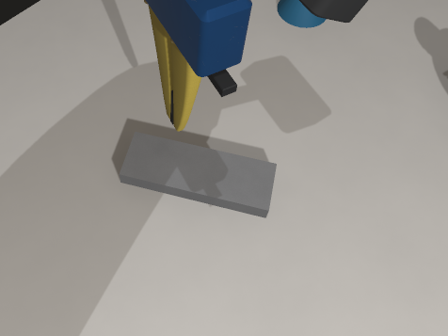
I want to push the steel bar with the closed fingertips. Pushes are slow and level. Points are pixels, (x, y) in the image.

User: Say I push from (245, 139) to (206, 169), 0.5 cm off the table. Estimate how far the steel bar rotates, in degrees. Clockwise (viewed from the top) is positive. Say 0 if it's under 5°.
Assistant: 19
